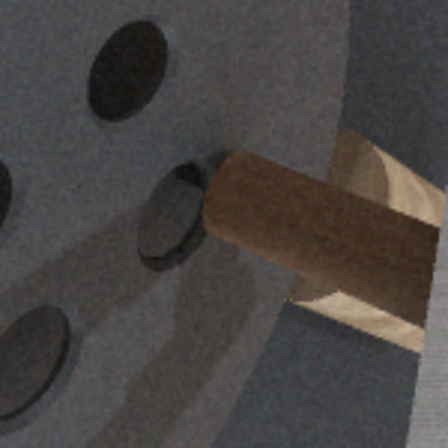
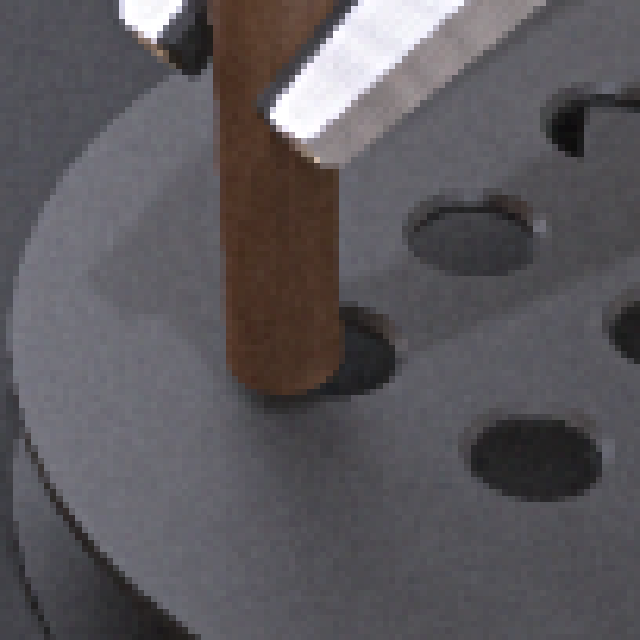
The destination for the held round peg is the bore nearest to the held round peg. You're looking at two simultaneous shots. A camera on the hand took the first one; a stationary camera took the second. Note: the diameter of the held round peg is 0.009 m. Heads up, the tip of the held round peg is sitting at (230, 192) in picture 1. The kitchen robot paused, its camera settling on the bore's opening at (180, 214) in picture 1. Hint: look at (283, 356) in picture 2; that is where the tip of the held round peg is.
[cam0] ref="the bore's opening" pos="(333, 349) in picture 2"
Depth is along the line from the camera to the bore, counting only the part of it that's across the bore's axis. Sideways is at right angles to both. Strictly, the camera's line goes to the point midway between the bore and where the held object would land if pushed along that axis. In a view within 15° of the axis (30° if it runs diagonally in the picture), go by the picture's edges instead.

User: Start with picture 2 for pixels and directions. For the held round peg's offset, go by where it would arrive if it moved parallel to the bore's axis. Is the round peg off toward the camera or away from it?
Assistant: toward
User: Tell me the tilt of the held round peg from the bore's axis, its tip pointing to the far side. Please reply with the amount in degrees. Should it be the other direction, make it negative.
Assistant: 1
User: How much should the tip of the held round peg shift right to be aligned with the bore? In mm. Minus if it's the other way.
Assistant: 3.9
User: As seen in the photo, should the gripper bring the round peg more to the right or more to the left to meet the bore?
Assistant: It should bring it more to the right.
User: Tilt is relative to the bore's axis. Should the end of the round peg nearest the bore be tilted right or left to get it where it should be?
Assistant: left
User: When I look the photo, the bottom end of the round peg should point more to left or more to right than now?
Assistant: left
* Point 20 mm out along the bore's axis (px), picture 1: (323, 284)
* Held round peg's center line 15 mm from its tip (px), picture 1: (340, 238)
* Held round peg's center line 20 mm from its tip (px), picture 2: (277, 155)
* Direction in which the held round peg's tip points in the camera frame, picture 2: [0.10, 0.74, 0.66]
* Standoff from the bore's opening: 2.2 mm
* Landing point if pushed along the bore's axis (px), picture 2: (282, 377)
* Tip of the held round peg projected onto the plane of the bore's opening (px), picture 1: (216, 185)
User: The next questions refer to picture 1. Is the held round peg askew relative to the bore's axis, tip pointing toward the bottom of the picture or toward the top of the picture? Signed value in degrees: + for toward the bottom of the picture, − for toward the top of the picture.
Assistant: 1
